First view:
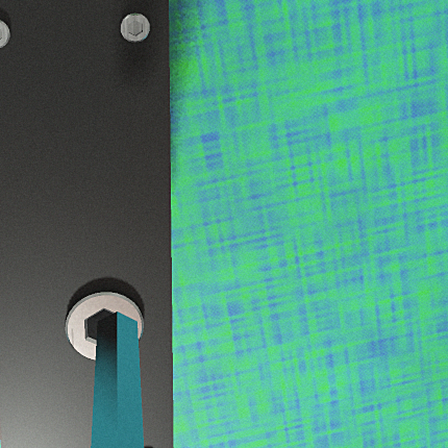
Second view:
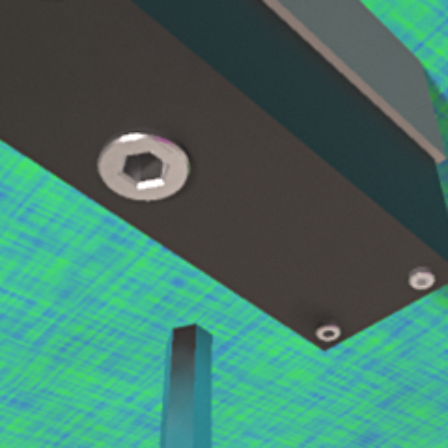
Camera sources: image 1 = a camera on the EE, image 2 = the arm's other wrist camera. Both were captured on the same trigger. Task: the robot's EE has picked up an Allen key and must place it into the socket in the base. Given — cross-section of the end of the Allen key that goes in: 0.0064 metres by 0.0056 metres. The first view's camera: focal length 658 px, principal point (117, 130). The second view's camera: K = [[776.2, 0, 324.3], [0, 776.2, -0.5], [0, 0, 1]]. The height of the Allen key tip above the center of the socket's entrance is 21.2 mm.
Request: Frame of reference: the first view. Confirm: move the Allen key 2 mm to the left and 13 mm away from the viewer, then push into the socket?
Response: Not yet. Swing the Allen key's tail end 4 degrees to the right, pivoting on its tip. Then make that move, and guide it straight in.
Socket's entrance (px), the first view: (104, 328)
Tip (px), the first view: (117, 330)
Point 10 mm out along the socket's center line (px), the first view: (108, 363)
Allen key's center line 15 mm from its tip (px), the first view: (117, 402)
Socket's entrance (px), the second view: (143, 170)
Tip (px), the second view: (189, 336)
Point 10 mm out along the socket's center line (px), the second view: (134, 221)
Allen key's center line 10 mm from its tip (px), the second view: (186, 404)
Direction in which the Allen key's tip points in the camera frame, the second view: [-0.12, -0.50, 0.86]
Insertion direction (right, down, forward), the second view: [-0.06, -0.55, 0.84]
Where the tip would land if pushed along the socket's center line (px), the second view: (200, 216)
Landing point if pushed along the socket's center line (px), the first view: (108, 259)
